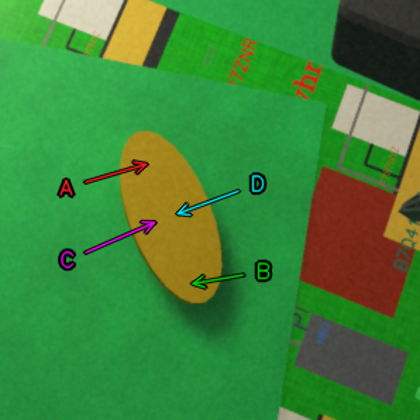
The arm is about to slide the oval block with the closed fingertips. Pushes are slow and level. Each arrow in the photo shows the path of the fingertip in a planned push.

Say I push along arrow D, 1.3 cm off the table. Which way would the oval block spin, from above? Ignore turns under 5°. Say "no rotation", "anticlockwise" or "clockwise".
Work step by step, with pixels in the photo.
The push goes from (238, 191) to (178, 213).
In the photo, it goes mostly left.
The center of mass is at (168, 217).
The push's line passes through the center of mass.
Pushing left, through the center of mass, slides it with almost no turn.
Answer: no rotation
